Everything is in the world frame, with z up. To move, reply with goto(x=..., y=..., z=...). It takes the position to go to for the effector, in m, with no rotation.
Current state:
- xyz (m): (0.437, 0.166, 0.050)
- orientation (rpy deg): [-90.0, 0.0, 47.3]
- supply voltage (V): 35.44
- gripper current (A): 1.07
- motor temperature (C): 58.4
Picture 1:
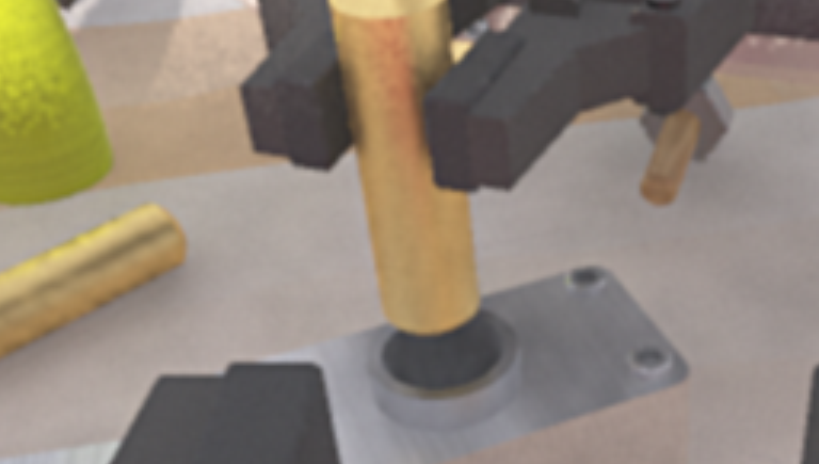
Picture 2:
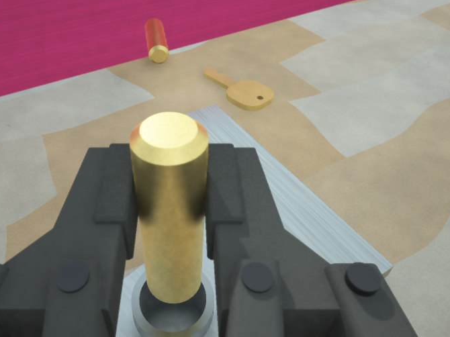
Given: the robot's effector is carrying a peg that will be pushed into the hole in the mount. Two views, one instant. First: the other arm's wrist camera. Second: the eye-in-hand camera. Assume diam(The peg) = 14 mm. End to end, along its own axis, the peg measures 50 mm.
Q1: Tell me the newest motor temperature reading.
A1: 58.4 C
